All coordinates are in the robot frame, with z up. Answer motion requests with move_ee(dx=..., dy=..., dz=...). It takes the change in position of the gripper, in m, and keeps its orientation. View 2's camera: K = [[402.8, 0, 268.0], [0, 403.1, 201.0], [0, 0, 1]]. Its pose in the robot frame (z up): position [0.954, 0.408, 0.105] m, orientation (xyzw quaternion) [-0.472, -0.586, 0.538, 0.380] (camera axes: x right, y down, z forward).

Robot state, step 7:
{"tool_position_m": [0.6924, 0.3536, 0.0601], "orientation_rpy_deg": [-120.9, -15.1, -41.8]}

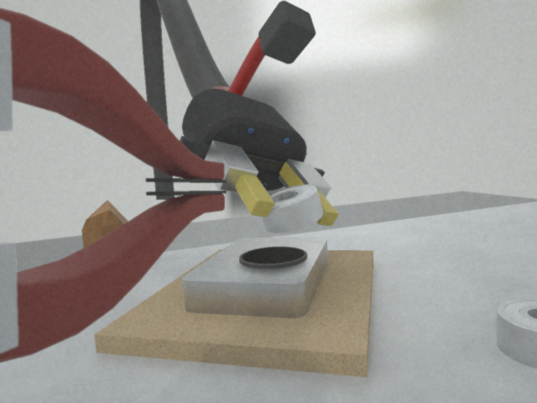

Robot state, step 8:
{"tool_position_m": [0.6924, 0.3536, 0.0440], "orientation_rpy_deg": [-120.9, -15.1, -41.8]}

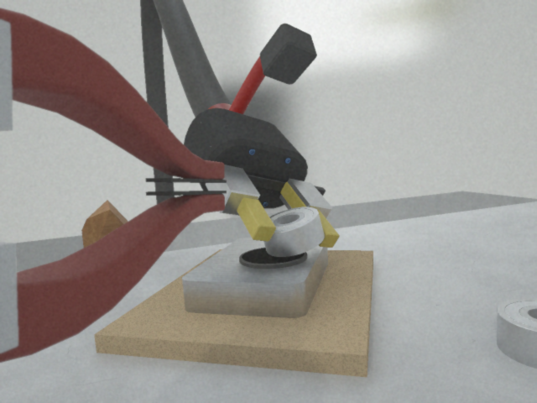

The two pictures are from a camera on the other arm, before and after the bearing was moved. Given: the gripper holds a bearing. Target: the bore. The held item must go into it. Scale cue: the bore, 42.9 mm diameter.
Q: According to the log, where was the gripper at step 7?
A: [0.6924, 0.3536, 0.0601]

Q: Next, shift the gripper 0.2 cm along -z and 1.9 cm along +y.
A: move_ee(dx=0.0000, dy=0.0190, dz=-0.0020)

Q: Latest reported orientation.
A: [-120.9, -15.1, -41.8]
